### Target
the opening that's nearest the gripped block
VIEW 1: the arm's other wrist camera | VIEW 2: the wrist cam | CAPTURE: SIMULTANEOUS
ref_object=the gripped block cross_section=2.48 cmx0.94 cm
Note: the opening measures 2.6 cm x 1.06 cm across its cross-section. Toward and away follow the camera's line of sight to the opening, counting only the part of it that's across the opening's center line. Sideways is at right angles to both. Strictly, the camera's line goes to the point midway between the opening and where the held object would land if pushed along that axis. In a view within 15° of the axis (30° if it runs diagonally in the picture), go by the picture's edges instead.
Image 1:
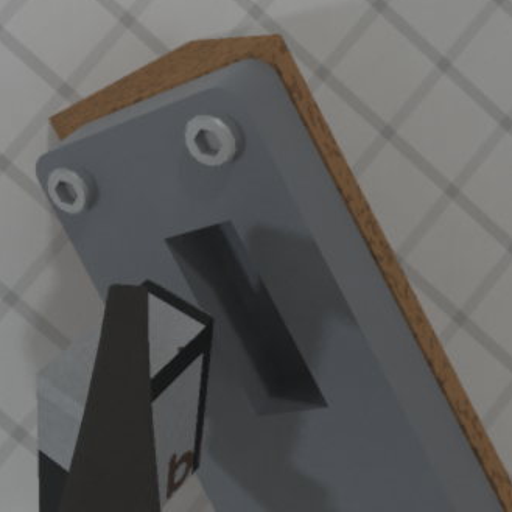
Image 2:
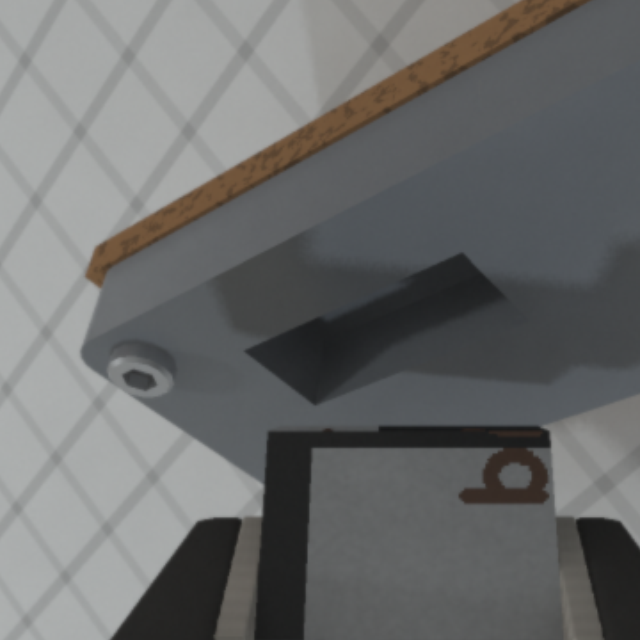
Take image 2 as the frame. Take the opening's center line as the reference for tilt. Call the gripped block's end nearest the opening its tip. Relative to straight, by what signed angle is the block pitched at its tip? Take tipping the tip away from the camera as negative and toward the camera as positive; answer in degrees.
+8°

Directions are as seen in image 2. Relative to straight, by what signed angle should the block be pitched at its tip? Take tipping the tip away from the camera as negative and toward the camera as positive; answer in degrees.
-8°

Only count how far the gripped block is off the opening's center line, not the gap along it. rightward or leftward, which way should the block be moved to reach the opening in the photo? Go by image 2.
leftward

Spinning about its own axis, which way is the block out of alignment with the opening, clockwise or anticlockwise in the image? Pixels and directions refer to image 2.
It's out clockwise.

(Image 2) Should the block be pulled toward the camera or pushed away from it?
pulled

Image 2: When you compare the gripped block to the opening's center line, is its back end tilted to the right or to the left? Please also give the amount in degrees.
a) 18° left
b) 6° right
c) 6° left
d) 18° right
b
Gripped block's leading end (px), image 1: (178, 370)
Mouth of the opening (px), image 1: (244, 321)
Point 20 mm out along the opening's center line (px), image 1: (169, 423)
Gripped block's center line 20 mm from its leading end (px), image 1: (67, 481)
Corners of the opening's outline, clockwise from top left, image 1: (163, 238), (230, 219), (329, 407), (257, 416)
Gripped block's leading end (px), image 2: (408, 443)
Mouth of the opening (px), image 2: (381, 336)
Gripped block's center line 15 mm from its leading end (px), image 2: (408, 602)
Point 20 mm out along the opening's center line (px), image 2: (356, 523)
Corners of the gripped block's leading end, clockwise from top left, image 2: (280, 425), (537, 425), (529, 459), (288, 459)
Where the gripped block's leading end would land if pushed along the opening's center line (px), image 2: (417, 366)
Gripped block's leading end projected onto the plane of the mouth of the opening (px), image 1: (211, 329)

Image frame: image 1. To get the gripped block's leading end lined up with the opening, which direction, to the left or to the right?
Right

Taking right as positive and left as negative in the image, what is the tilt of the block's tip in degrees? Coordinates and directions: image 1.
6°

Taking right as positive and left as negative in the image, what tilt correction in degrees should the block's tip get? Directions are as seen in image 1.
-6°
